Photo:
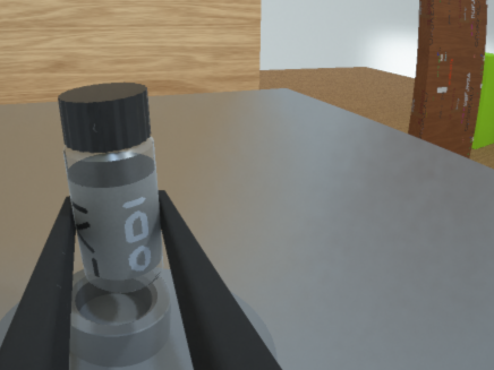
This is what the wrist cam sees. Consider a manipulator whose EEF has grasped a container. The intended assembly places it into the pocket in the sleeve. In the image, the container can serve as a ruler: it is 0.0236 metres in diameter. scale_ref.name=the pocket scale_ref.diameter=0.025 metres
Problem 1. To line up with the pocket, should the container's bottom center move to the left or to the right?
Left
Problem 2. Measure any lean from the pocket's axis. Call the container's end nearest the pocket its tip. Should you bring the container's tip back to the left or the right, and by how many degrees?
The left, 4°
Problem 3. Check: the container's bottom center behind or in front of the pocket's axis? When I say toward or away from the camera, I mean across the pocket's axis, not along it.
In front
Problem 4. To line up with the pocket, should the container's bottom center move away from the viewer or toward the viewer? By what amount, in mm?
Away, 2.5 mm
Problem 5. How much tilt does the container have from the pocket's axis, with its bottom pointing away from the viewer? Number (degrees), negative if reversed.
0
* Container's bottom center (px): (124, 271)
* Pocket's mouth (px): (113, 295)
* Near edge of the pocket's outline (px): (114, 321)
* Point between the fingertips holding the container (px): (116, 202)
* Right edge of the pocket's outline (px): (152, 292)
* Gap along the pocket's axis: 11.6 mm
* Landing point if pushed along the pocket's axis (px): (126, 299)
